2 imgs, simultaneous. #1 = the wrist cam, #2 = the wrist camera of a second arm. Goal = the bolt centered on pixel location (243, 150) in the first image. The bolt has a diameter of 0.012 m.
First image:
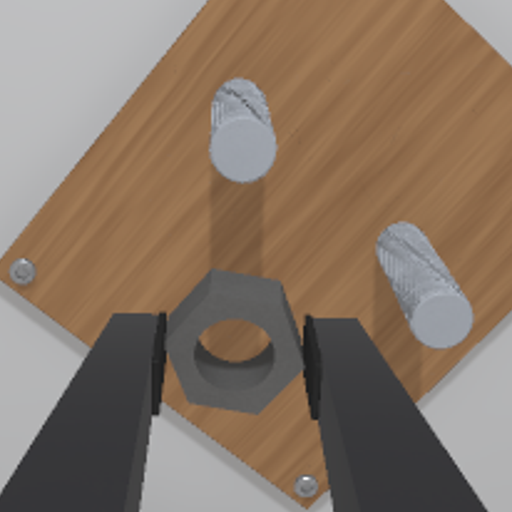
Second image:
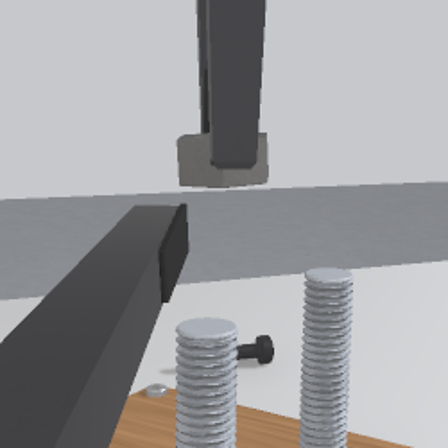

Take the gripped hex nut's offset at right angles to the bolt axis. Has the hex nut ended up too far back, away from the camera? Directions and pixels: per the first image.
Yes

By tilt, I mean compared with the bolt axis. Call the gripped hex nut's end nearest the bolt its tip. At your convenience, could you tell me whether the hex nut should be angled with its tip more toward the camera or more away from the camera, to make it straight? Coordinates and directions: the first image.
Away

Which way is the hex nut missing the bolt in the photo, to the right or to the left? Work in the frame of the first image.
It's missing it to the left.
